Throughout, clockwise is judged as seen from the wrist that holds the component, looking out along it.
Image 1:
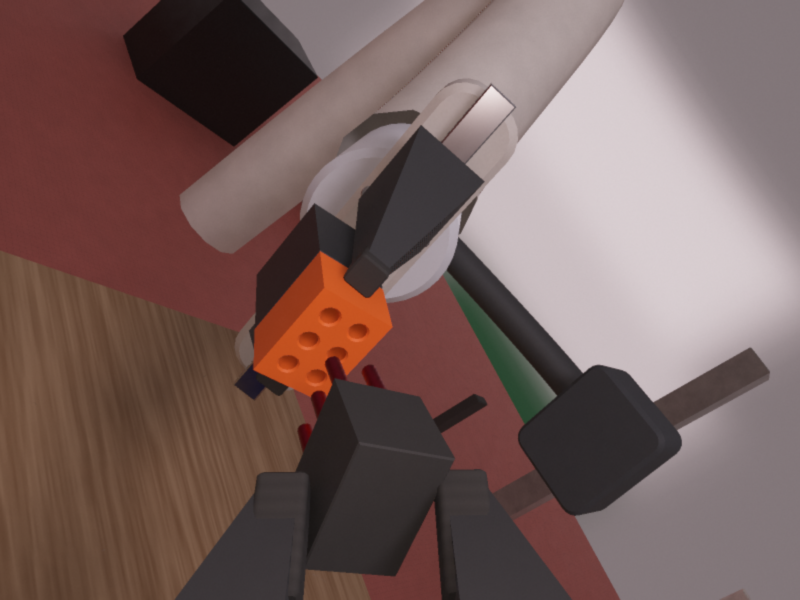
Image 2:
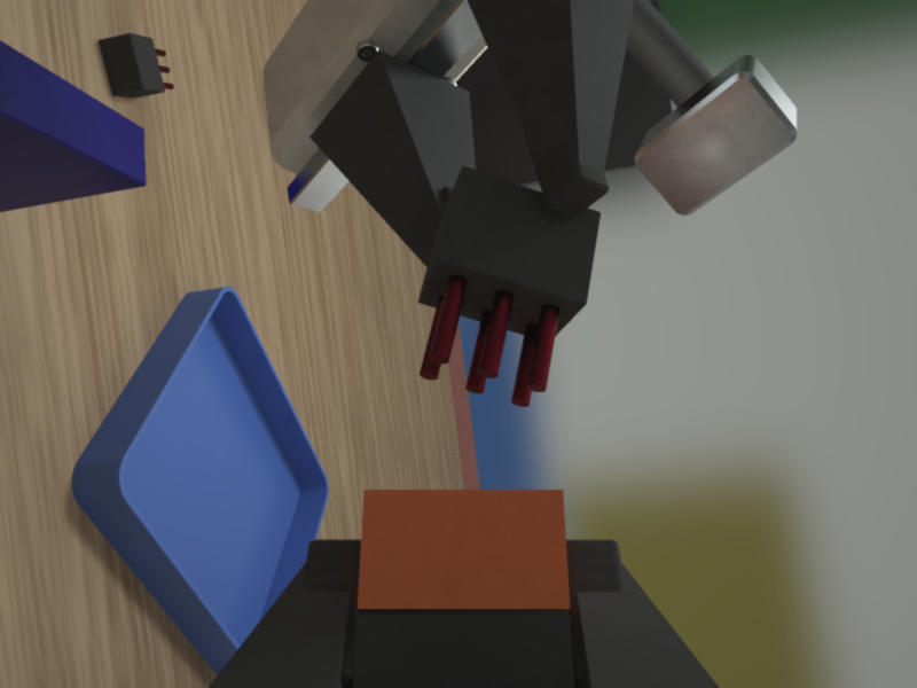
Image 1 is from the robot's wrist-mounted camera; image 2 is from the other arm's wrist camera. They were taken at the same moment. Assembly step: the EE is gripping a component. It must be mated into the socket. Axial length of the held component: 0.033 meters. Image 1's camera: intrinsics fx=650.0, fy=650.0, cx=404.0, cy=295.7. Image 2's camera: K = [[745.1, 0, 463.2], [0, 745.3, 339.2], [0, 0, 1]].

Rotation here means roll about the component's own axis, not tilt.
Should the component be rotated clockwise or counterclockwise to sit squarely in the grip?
counterclockwise
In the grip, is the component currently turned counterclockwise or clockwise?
clockwise
